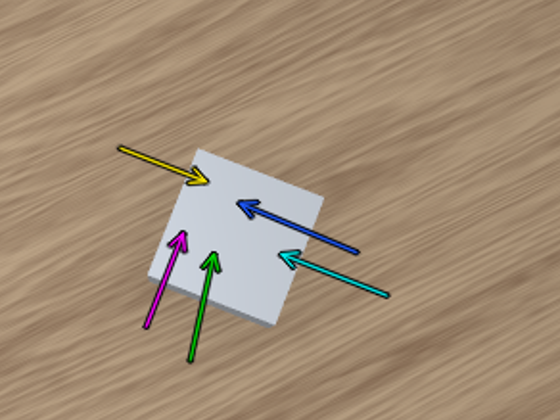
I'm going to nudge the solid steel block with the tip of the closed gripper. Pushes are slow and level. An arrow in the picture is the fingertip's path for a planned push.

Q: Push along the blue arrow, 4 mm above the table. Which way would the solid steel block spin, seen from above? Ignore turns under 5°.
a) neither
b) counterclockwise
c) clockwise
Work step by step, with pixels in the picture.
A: The push goes from [356, 252] to [240, 203].
In the picture, it goes mostly left.
The center of mass is at [234, 240]. Projected to the push's height, it's at [232, 244].
The push's line passes above the center of mass.
Pushing left, above the center of mass, turns it counterclockwise.
Answer: b
